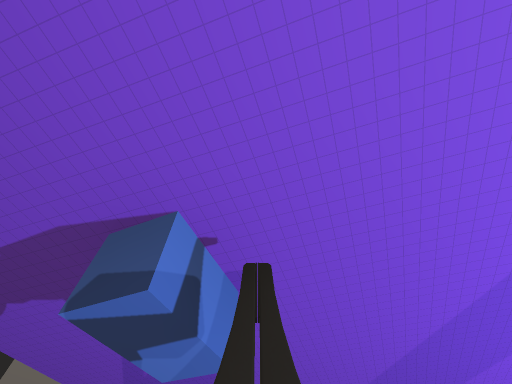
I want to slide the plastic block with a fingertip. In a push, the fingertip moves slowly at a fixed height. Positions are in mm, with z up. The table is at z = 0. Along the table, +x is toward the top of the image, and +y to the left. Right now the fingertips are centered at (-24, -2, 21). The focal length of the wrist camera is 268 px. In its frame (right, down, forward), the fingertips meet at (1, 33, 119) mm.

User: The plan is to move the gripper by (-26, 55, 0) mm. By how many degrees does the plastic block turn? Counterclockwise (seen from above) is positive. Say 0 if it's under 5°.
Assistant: 26
